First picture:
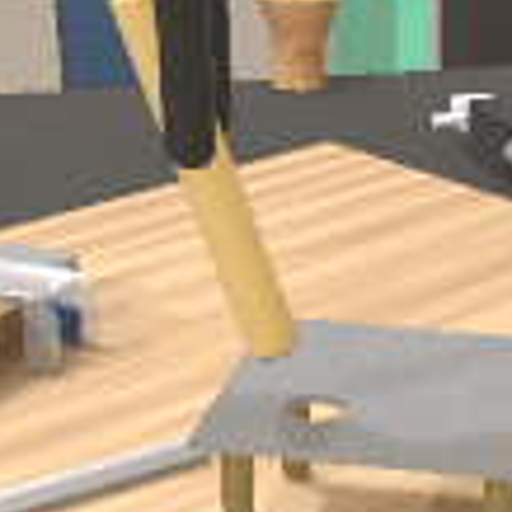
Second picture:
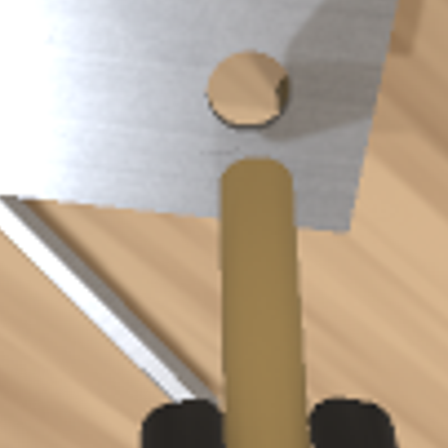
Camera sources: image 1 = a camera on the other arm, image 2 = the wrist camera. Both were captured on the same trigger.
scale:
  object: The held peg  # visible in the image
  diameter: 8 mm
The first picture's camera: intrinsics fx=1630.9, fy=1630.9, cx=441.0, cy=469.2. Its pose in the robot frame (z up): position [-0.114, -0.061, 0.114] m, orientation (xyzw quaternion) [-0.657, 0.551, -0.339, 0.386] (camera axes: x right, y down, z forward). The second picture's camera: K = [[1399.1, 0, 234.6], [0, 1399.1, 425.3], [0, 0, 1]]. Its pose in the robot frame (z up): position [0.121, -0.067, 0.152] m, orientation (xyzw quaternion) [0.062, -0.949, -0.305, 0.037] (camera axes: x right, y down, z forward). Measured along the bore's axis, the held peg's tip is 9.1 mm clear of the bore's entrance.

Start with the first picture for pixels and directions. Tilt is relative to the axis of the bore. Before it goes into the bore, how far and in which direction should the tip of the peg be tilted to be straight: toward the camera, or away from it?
3° away from the camera
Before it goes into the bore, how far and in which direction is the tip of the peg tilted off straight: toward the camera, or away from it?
3° toward the camera
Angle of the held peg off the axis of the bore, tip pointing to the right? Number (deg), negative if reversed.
18
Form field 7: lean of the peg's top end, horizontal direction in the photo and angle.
Left, 18°
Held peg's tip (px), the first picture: (276, 352)
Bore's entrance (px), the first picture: (316, 406)
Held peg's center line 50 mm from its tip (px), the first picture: (152, 32)
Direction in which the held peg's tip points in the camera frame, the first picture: [0.30, 0.85, 0.44]
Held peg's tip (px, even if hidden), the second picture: (255, 176)
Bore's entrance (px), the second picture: (249, 92)
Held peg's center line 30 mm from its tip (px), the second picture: (265, 398)
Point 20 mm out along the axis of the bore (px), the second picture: (257, 170)
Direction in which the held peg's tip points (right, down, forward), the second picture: [-0.02, -0.81, 0.58]
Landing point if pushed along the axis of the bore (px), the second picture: (252, 140)
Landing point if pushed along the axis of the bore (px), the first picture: (278, 406)
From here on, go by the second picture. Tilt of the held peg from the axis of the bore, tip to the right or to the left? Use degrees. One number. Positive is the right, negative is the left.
2
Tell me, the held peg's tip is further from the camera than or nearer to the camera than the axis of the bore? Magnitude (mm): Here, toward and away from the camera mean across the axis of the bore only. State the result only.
Further, 5.8 mm
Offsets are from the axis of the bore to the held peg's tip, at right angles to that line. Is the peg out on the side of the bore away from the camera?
Yes
